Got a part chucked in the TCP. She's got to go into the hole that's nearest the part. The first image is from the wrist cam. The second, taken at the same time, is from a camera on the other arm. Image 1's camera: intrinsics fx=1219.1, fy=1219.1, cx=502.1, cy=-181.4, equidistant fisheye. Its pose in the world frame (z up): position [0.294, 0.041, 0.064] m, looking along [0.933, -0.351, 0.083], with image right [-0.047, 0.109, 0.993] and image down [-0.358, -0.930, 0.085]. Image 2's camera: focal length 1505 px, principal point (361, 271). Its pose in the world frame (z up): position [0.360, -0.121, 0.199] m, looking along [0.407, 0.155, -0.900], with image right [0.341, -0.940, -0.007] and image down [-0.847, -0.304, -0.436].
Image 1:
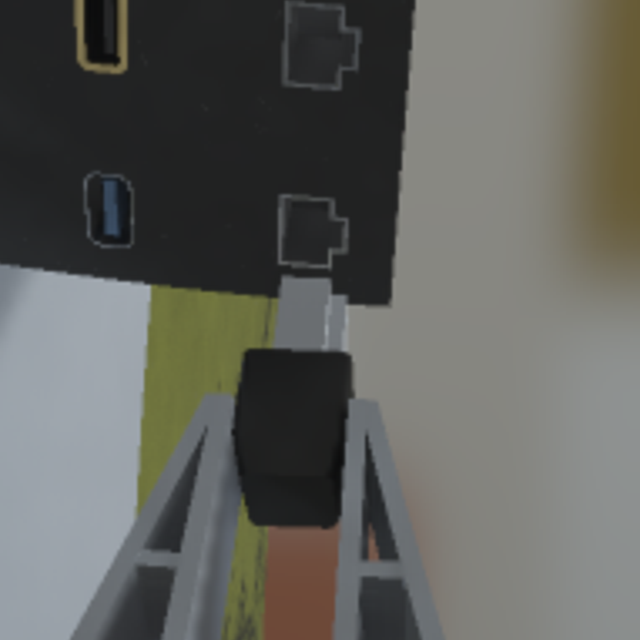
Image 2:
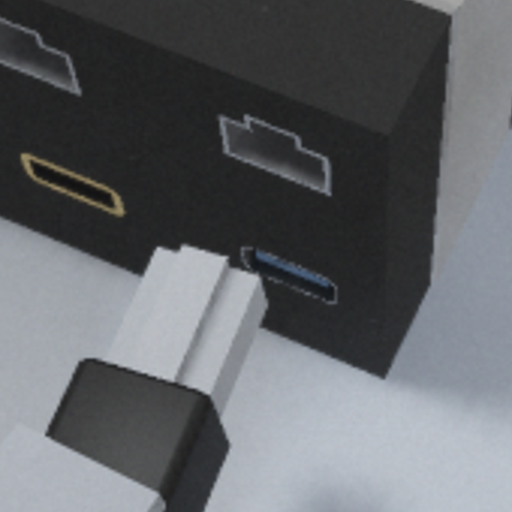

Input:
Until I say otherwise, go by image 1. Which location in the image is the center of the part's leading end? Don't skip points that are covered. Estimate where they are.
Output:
(308, 305)
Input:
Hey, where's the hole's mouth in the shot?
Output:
(305, 232)
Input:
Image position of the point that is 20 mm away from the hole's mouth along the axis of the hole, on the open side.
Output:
(294, 314)
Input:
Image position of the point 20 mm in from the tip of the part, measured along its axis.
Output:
(298, 411)
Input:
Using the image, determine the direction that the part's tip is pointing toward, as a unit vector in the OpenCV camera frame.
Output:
[-0.06, -0.37, 0.93]
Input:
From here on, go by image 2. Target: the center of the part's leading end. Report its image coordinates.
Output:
(213, 274)
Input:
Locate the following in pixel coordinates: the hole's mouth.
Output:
(275, 155)
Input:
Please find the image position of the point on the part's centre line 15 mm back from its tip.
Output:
(158, 400)
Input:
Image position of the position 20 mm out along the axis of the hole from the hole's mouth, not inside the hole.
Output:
(192, 304)
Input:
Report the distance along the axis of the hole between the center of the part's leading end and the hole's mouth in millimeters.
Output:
17 mm
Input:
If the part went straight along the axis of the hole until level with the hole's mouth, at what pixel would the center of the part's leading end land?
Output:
(282, 151)
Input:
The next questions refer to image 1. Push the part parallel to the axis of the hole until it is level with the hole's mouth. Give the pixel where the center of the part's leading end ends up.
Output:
(316, 238)
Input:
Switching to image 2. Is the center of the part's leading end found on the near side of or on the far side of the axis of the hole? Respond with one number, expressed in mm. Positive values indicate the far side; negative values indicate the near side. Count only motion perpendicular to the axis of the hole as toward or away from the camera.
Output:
-2
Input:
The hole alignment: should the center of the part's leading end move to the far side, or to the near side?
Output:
Far side
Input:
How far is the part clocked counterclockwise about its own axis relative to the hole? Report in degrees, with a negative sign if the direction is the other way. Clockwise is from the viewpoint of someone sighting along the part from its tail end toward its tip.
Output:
+4
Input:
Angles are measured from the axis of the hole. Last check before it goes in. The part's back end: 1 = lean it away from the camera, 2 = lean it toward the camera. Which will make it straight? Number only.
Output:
1
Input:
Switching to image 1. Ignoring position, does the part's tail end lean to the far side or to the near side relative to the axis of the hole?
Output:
Far side
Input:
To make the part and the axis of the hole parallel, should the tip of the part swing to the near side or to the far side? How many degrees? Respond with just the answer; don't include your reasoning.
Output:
Far side, 5°
